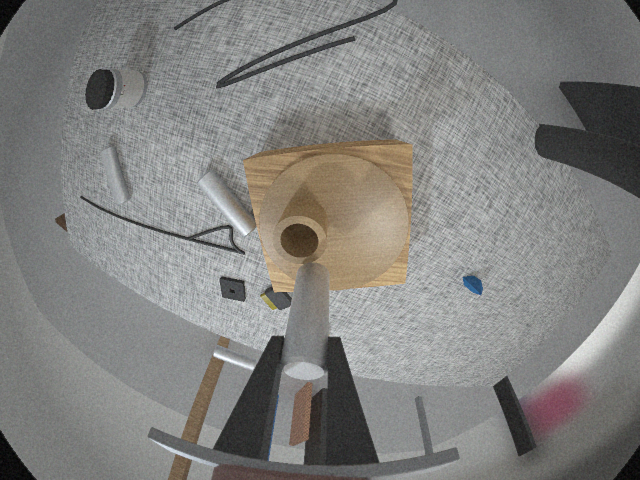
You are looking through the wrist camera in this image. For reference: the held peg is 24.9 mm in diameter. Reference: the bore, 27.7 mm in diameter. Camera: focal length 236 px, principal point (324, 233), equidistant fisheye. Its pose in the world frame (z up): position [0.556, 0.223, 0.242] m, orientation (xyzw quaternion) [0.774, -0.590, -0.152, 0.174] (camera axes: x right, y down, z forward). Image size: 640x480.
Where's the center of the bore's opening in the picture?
(299, 241)
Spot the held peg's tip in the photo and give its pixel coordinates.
(313, 273)
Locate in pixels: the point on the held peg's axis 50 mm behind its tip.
(308, 325)
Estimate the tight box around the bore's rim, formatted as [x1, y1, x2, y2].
[280, 223, 318, 257]
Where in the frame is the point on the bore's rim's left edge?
(280, 237)
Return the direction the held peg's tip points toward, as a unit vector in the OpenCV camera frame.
[0.03, -0.49, 0.87]
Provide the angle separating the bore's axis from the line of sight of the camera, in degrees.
30°
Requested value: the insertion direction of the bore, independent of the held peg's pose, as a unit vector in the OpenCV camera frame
[0.03, -0.45, 0.89]
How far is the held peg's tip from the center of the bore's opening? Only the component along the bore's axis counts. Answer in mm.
2 mm
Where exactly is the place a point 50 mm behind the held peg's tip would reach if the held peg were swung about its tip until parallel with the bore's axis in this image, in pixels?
(307, 323)
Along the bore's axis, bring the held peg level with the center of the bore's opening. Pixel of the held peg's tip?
(313, 272)
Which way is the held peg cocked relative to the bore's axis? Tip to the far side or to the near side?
Near side
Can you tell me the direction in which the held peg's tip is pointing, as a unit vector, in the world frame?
[0.04, 0.01, -1.00]
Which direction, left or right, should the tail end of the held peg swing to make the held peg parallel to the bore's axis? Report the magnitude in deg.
Left, 1°
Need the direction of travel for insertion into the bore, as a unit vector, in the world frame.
[0.00, 0.00, -1.00]
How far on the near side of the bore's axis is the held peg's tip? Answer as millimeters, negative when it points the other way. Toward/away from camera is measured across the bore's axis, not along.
-25
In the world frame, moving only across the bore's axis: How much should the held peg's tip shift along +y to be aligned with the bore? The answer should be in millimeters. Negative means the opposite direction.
16
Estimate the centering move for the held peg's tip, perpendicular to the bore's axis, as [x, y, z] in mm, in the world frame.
[23.7, 16.3, 0.0]
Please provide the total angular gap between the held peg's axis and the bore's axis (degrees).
2°
